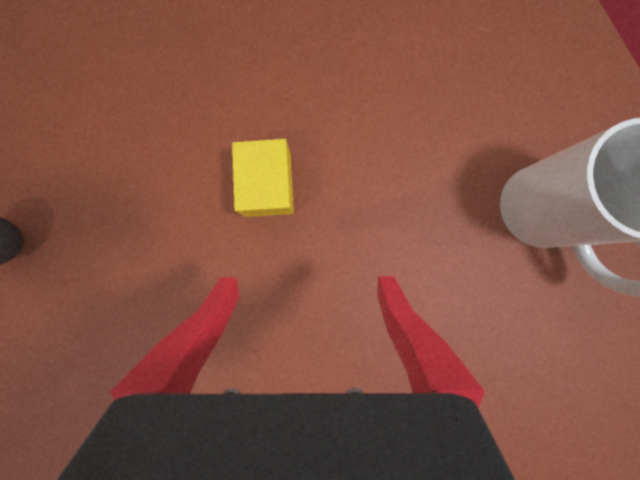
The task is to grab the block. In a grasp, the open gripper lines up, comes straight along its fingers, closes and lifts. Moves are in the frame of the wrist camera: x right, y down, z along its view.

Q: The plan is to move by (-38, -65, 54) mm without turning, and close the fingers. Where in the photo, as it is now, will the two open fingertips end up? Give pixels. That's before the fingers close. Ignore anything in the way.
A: (207, 184) and (309, 183)

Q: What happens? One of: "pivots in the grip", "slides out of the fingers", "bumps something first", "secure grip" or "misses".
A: secure grip
